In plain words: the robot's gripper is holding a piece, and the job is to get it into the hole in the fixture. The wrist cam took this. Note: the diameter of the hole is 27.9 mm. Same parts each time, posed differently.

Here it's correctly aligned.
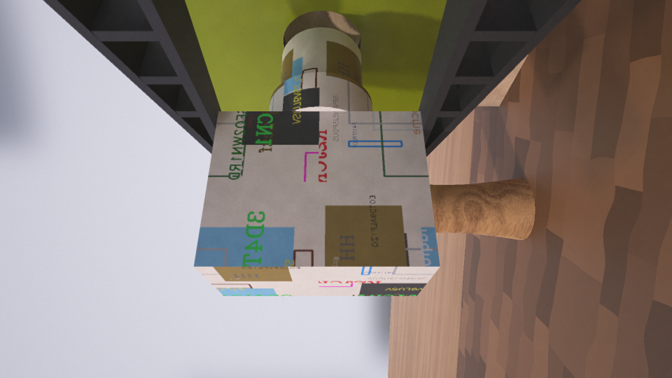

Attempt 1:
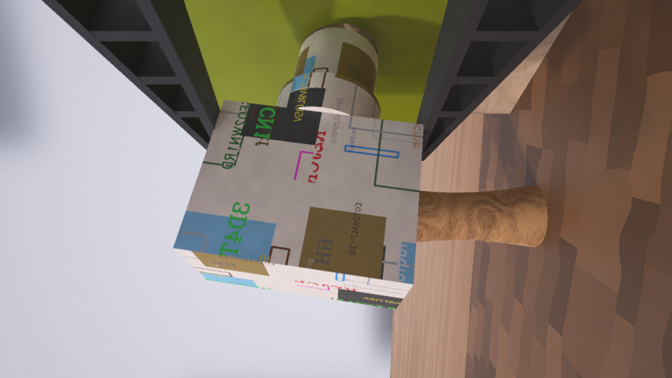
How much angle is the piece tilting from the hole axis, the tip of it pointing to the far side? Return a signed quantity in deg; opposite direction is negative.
0
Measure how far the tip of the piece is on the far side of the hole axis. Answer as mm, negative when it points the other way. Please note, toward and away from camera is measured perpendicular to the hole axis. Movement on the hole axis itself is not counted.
-3
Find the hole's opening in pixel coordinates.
[339, 54]
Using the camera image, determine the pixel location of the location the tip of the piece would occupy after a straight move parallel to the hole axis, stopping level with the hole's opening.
[339, 47]
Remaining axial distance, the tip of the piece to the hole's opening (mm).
5 mm

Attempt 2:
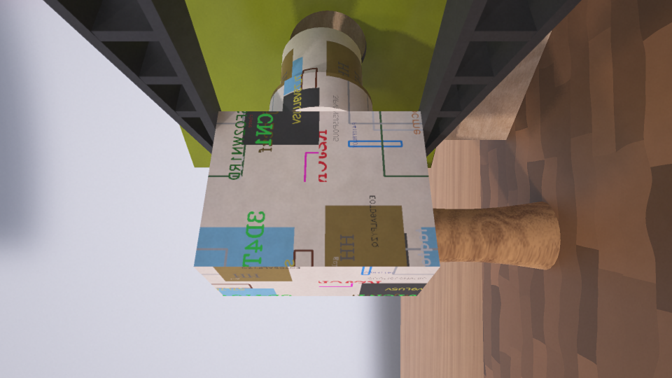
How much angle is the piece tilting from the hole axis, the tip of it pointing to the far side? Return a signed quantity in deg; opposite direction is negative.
-14
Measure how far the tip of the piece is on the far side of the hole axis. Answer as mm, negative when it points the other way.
0
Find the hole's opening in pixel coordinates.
[327, 48]
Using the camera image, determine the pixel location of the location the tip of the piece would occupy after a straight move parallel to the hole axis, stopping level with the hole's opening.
[322, 49]
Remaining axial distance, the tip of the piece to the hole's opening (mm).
6 mm

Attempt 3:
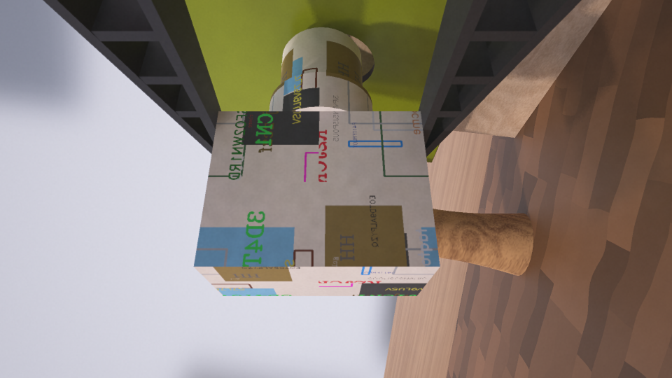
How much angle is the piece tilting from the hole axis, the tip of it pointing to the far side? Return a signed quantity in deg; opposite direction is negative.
2
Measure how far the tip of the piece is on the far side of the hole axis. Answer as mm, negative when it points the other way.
-5
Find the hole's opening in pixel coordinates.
[336, 62]
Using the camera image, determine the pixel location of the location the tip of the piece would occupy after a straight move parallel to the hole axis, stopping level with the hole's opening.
[323, 48]
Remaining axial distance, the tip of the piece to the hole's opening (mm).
4 mm

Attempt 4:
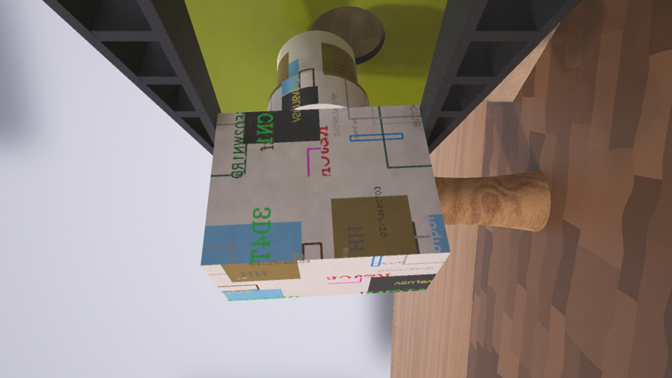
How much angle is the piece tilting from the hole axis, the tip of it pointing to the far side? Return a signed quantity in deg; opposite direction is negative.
3
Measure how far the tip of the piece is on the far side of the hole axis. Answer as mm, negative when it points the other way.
0
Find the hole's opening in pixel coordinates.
[347, 38]
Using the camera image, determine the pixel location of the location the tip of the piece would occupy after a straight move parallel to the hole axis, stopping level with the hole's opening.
[316, 37]
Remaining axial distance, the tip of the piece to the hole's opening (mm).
12 mm

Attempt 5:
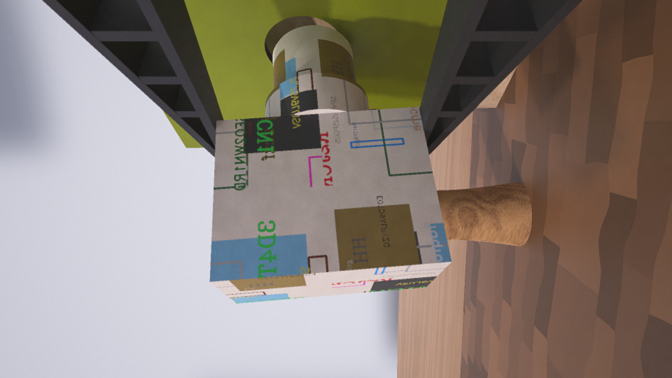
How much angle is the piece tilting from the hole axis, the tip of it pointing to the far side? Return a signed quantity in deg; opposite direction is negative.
-2
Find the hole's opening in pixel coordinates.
[304, 49]
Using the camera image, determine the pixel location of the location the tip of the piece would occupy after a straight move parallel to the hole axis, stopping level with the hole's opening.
[312, 49]
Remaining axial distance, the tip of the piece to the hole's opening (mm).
3 mm

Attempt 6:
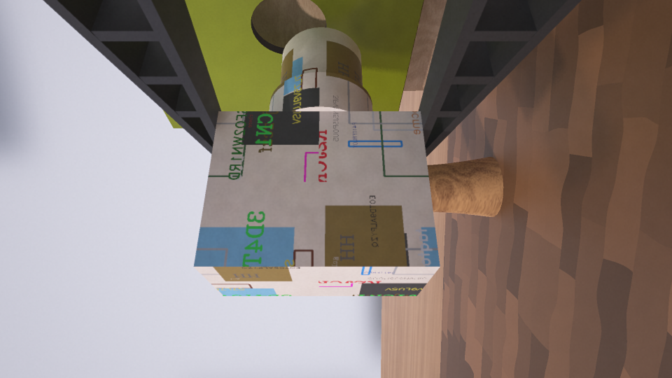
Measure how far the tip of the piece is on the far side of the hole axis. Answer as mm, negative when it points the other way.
-1
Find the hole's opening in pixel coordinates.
[289, 26]
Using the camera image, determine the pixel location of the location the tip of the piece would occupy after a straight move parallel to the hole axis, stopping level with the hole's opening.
[321, 25]
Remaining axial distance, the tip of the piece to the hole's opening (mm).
16 mm

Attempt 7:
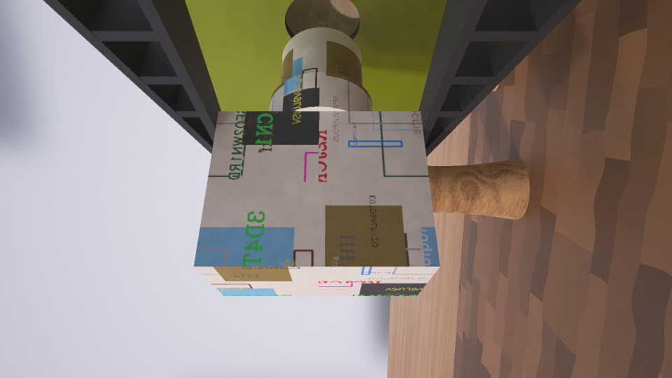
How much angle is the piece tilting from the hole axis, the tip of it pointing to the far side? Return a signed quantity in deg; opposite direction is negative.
0
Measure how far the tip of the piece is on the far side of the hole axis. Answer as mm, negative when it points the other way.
0
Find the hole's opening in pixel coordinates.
[322, 23]
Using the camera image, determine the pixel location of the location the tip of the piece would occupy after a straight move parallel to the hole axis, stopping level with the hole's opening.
[322, 23]
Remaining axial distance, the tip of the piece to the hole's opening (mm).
17 mm
